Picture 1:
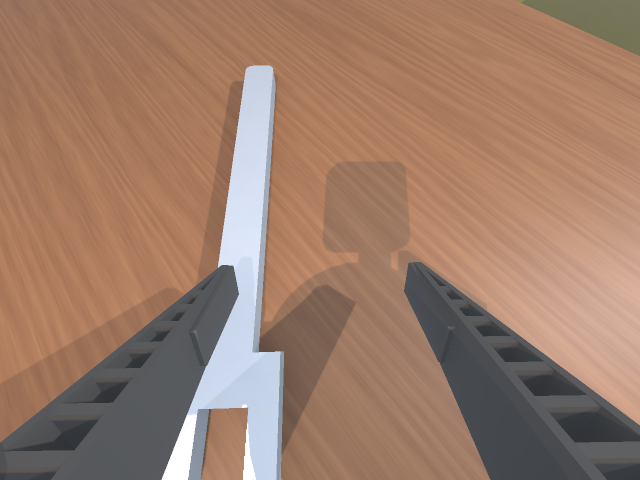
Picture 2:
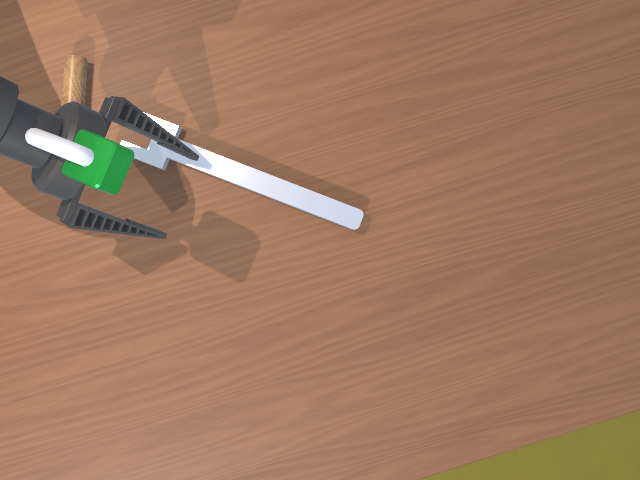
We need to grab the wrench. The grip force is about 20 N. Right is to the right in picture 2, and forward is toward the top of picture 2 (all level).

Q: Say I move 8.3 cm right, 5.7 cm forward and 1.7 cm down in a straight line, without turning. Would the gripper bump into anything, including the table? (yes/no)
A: yes
